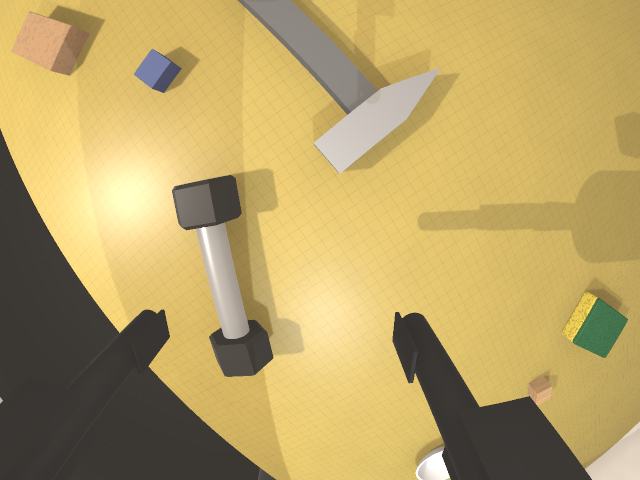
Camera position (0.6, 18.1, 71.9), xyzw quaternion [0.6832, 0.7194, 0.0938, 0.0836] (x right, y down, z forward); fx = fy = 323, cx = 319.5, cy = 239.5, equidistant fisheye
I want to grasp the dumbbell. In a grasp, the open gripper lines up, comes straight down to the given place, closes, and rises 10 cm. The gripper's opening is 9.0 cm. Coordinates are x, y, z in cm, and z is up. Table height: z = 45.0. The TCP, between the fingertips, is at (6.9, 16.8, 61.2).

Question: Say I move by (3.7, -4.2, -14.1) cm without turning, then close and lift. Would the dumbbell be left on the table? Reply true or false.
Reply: false

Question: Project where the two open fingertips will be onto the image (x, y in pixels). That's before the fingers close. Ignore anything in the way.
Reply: (195, 277) and (299, 279)

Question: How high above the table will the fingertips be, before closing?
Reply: 2.1 cm

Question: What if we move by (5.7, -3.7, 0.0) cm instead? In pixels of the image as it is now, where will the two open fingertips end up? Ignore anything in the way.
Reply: (124, 406) and (294, 426)

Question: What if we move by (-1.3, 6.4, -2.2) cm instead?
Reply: (325, 284) and (510, 277)
